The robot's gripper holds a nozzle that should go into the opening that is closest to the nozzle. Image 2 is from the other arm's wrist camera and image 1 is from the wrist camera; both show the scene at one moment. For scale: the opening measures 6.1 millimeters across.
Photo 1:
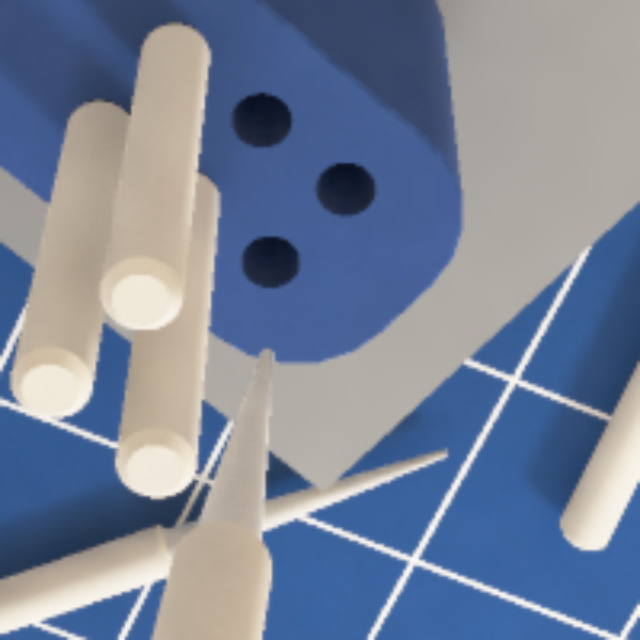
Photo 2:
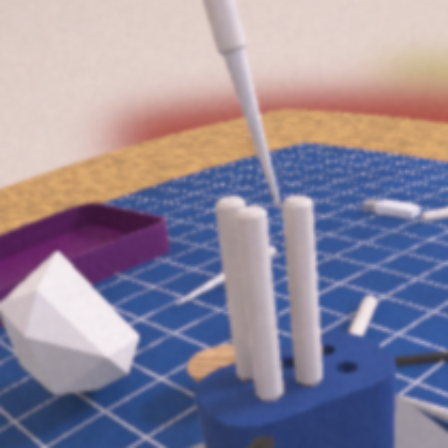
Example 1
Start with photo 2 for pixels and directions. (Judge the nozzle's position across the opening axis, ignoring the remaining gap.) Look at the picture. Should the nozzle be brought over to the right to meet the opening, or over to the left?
left
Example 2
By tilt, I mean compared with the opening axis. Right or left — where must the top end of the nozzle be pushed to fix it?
It must be pushed to the right.
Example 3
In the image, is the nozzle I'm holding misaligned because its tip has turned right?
Yes
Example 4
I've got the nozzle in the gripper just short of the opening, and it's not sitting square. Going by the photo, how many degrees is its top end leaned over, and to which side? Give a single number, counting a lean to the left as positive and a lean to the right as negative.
11.7°
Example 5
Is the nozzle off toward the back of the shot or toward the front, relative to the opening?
Toward the back
